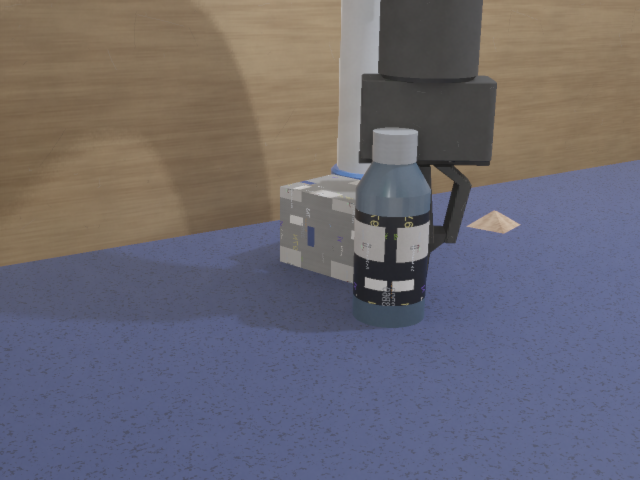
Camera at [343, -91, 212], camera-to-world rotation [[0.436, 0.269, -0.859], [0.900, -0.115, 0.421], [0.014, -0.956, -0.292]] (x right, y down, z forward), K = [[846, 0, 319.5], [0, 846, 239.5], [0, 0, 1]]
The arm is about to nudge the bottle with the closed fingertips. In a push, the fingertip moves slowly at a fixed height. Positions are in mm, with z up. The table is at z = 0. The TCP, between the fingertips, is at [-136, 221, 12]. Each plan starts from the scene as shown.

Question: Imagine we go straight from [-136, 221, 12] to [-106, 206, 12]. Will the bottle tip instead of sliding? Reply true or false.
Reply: false

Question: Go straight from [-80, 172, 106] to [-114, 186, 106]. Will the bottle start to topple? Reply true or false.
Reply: true
